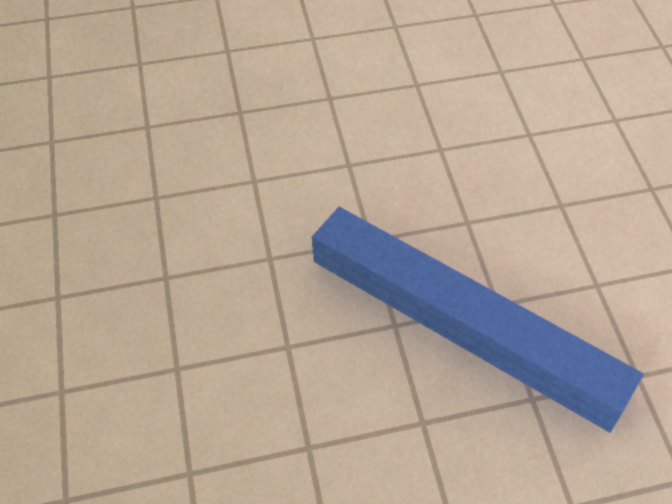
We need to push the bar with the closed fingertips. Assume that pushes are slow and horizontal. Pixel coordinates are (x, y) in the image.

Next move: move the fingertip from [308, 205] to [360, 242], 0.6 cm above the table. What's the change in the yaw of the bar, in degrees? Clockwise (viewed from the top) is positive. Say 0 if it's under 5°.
0
